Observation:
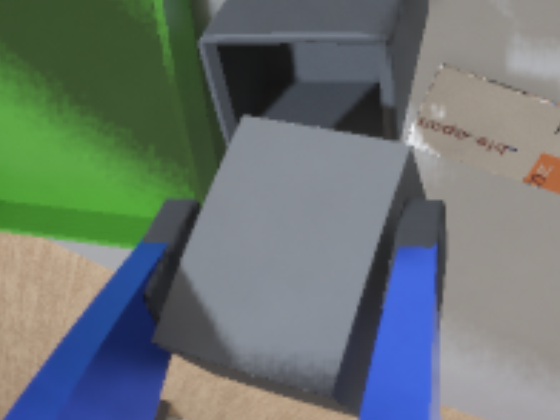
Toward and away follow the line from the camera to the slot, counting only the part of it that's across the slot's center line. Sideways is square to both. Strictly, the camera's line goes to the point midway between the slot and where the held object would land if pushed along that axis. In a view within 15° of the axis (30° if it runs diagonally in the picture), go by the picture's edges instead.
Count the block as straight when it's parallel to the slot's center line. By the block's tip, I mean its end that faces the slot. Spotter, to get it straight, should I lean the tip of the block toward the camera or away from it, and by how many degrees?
Away from the camera, 21°
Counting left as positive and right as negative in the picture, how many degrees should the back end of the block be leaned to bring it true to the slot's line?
-4°
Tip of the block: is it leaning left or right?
Right.
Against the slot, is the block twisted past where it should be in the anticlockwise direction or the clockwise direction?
anticlockwise
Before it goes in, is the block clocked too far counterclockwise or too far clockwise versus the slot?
counterclockwise
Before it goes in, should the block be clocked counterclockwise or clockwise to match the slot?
clockwise
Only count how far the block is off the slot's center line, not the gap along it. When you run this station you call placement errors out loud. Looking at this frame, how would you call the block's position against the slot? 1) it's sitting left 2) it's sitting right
2
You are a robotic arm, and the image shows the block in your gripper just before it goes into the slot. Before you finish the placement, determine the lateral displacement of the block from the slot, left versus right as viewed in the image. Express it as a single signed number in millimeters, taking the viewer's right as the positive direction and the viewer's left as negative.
+10 mm
